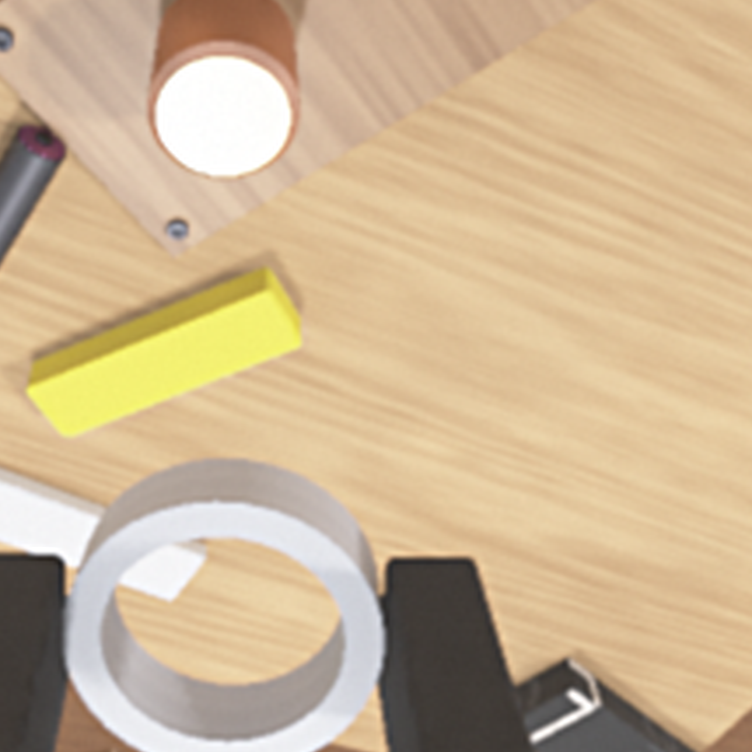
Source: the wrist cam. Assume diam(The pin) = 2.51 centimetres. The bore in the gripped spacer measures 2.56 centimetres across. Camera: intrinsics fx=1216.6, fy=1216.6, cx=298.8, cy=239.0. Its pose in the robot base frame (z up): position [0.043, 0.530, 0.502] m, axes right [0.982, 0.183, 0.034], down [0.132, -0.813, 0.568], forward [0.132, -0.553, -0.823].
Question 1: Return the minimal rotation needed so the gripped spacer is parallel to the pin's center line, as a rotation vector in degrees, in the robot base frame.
[15, 6, 0]
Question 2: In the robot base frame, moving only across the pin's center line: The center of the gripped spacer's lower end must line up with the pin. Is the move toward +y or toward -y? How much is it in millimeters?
+y, 12.4 mm
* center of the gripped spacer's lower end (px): (229, 588)
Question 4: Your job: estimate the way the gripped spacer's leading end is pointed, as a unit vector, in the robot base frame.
[0.10, -0.25, -0.96]
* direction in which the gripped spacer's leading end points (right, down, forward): [0.02, -0.33, 0.94]
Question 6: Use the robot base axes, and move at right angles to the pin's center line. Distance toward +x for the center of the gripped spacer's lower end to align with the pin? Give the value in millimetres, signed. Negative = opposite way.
-3.9
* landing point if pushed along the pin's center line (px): (235, 185)
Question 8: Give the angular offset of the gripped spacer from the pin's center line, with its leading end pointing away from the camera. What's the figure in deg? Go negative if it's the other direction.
+15
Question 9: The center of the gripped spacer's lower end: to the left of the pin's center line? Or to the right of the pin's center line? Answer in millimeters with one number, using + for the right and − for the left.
+2.3
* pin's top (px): (223, 118)
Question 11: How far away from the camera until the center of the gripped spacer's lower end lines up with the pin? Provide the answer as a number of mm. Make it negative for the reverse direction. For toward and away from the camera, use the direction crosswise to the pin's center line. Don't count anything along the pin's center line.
-12.8
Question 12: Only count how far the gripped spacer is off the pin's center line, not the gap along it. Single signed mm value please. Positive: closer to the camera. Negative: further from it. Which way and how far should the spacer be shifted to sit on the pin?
12.8
